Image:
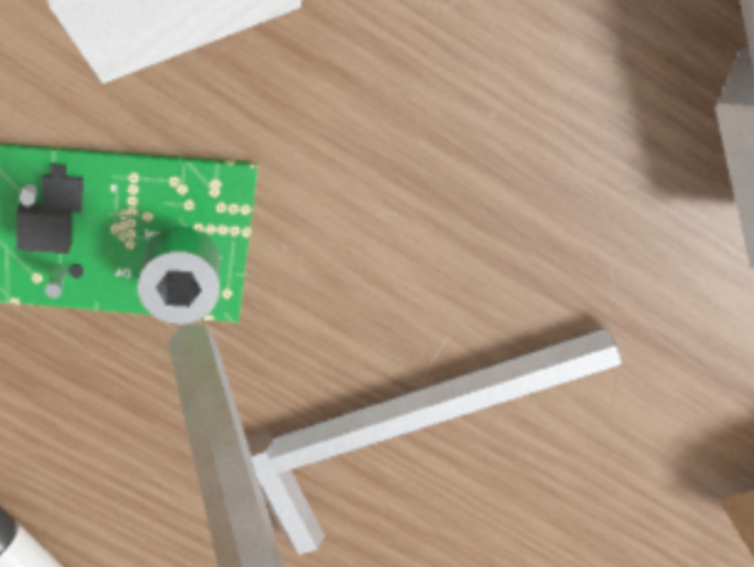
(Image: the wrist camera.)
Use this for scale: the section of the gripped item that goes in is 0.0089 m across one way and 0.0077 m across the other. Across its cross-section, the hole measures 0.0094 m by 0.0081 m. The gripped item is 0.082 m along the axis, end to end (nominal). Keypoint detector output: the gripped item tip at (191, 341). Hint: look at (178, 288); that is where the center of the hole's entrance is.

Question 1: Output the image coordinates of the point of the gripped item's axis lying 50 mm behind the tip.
(239, 523)
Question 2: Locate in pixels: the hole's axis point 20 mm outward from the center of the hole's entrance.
(173, 342)
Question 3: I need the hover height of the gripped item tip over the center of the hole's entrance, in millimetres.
19.1 mm
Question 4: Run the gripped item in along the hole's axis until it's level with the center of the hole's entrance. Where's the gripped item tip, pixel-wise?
(194, 290)
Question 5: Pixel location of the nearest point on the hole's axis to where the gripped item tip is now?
(174, 339)
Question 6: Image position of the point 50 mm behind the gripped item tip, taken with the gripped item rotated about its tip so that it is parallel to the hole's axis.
(179, 527)
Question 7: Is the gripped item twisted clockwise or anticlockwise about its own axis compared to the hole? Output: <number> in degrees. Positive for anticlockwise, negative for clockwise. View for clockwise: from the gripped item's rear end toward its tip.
3
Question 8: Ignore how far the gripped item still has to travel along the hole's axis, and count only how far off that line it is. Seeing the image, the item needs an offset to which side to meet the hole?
The left
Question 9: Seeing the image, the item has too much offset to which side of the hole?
The right
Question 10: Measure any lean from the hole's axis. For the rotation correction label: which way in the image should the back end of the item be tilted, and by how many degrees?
Left, 10°
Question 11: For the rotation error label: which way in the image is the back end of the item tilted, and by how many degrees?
Right, 10°
